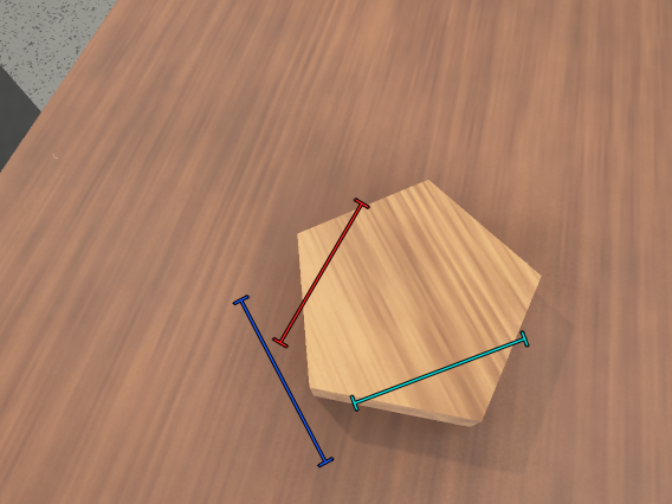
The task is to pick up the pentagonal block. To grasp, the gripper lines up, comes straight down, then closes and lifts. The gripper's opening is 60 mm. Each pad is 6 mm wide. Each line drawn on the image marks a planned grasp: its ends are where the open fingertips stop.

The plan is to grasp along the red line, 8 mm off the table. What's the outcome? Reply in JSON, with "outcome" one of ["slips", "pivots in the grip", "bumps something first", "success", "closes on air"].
{"outcome": "slips"}
